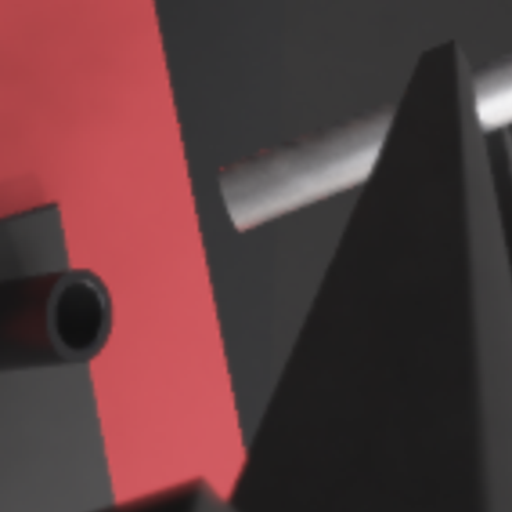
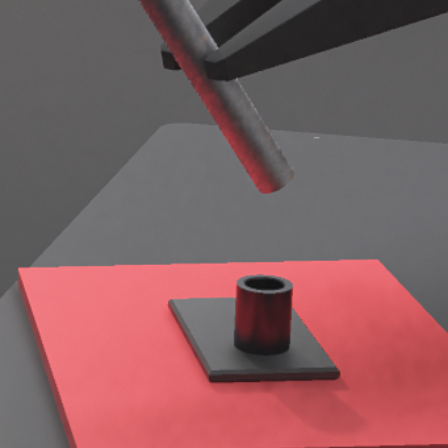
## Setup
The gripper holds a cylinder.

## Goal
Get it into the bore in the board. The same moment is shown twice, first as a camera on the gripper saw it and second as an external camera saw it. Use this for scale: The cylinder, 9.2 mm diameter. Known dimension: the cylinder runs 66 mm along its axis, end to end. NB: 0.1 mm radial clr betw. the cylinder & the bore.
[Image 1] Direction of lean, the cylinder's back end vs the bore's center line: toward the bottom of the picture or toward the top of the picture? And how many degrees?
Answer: up, 13°
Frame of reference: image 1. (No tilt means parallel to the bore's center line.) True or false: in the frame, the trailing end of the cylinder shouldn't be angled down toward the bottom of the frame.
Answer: False
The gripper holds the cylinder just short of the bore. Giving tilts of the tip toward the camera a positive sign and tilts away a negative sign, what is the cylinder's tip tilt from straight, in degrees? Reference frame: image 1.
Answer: +32°
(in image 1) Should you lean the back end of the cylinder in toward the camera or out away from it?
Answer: toward
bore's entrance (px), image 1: [81, 315]
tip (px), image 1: [228, 200]
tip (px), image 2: [275, 180]
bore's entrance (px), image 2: [264, 283]
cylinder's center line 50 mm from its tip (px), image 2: [170, 11]
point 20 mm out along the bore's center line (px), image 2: [268, 204]
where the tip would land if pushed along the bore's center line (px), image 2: [269, 301]
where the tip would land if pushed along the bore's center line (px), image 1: [73, 228]
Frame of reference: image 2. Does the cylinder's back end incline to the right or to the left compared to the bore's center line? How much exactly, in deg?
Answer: left, 29°
